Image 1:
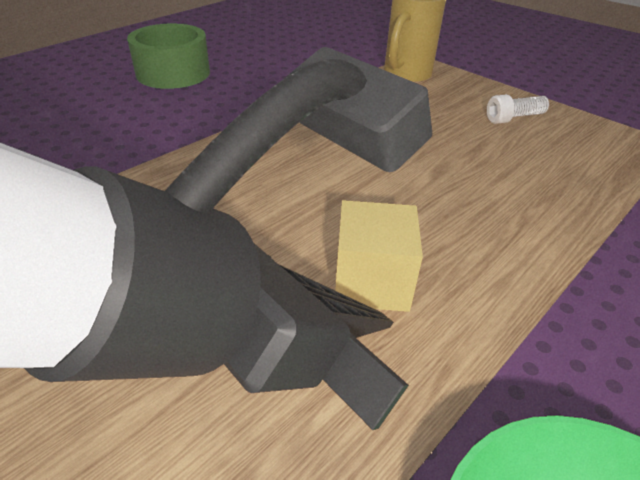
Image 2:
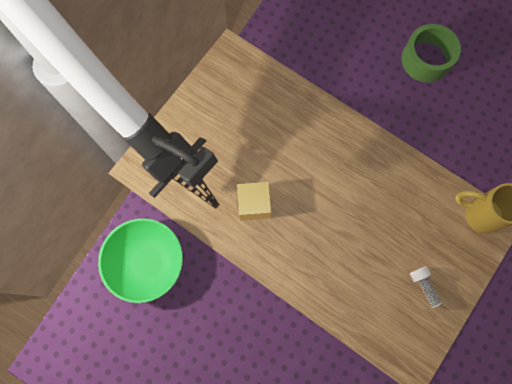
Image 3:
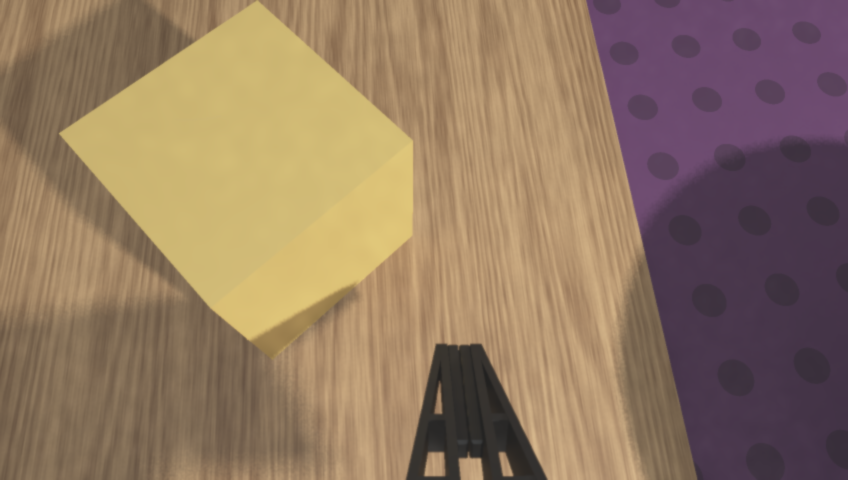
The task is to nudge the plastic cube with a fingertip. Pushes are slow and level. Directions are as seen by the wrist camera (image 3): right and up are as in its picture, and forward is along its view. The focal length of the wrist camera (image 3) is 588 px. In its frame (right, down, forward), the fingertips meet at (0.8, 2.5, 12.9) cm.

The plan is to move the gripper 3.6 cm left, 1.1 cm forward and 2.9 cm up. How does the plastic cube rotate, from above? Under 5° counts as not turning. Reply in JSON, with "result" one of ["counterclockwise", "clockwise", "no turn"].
{"result": "no turn"}

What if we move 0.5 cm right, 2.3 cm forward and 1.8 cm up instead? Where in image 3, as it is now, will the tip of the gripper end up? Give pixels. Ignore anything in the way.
(471, 264)

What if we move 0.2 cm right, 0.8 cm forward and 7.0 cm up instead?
(464, 47)

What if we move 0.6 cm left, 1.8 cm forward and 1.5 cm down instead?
(430, 399)
